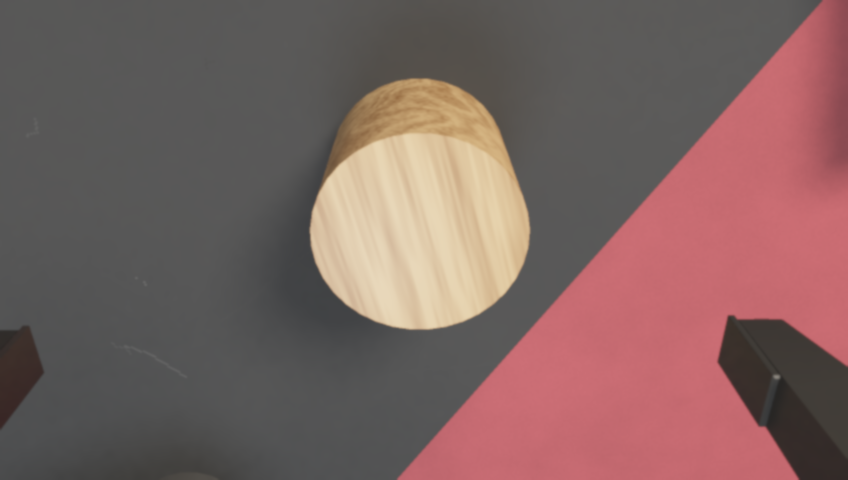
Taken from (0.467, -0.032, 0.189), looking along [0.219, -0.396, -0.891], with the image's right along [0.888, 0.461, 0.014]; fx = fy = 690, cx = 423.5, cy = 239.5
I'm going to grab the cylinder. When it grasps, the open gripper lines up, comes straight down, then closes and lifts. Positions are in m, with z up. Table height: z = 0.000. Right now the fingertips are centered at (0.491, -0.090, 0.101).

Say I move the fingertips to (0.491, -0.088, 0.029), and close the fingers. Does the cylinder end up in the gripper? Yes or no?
Yes
